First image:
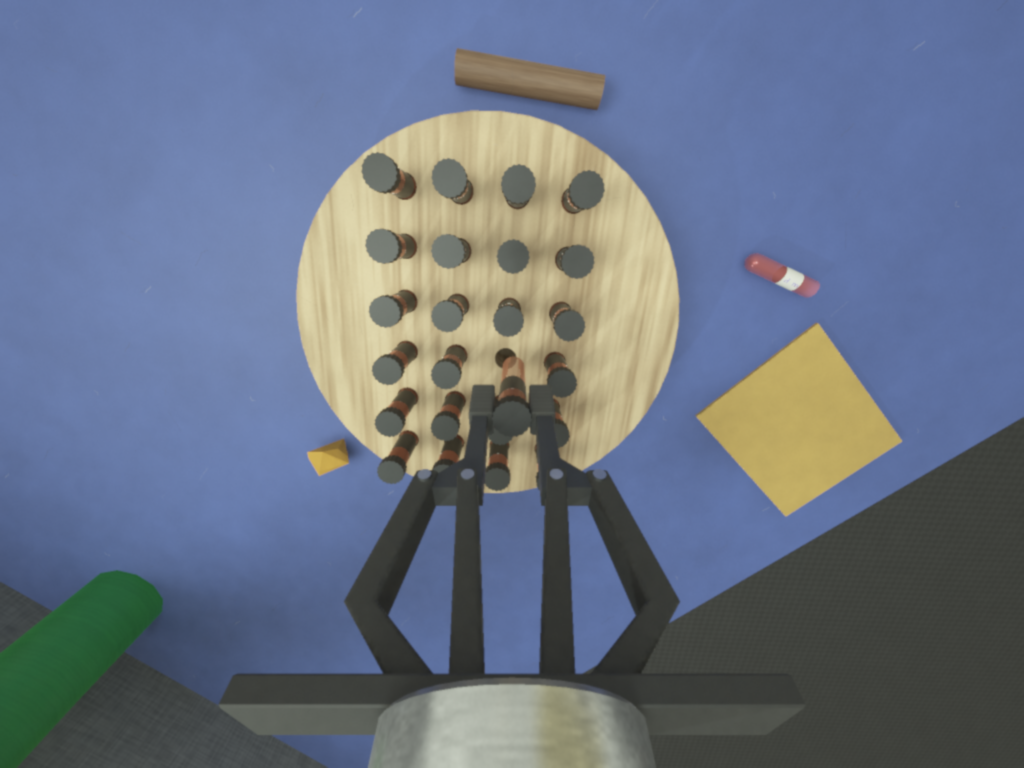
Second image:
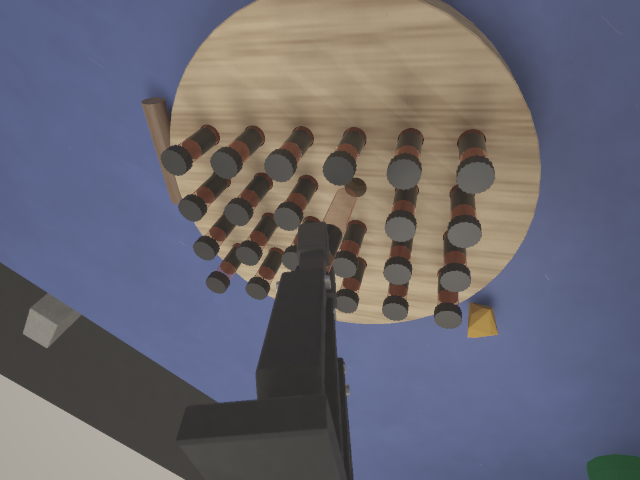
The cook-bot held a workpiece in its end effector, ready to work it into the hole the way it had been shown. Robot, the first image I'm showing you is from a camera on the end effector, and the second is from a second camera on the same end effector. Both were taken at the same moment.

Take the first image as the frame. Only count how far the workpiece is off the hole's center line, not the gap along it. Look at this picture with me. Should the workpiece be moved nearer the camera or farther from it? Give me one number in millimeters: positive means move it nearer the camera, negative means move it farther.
-1 mm

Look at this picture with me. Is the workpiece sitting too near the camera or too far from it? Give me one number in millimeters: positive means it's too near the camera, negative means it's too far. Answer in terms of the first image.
+1 mm
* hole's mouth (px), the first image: (505, 358)
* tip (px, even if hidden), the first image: (513, 366)
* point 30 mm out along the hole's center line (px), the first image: (504, 372)
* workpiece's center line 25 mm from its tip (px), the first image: (513, 379)
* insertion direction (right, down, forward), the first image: [0.00, -0.34, 0.94]
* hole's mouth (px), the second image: (355, 187)
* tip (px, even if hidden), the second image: (346, 196)
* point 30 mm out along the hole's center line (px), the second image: (345, 211)
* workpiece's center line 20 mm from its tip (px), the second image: (338, 215)
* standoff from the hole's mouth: 22 mm
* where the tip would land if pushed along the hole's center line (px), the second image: (353, 180)
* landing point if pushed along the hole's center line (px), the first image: (513, 357)
